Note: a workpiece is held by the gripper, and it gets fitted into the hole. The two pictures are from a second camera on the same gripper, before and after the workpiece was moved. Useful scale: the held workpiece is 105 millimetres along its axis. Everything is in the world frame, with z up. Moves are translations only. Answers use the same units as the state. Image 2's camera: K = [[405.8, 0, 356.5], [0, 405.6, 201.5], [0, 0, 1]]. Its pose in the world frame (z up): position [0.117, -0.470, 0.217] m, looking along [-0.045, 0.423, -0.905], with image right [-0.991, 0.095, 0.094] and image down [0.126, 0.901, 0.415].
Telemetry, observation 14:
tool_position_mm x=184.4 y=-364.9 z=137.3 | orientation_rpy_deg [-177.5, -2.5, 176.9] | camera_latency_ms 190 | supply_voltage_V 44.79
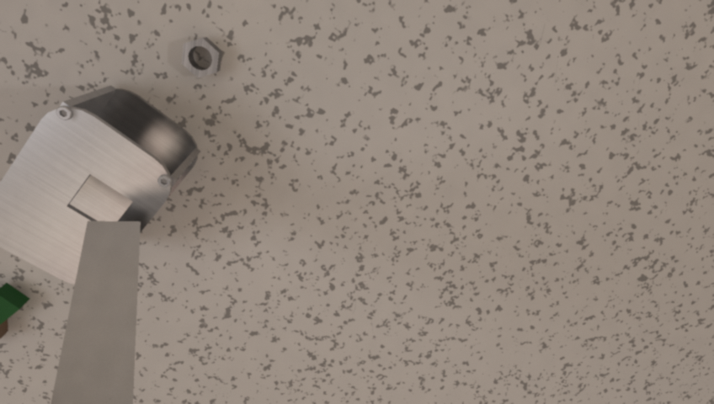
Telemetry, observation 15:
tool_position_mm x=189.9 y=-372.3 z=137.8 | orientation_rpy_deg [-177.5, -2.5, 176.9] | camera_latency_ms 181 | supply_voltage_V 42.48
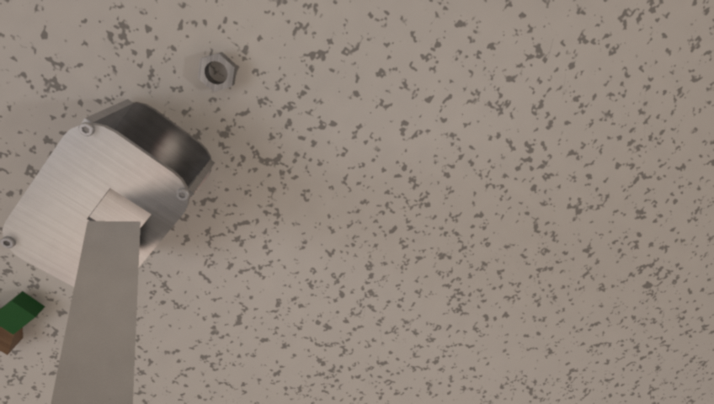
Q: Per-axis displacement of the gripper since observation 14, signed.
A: x=5.5 y=-7.4 z=0.5
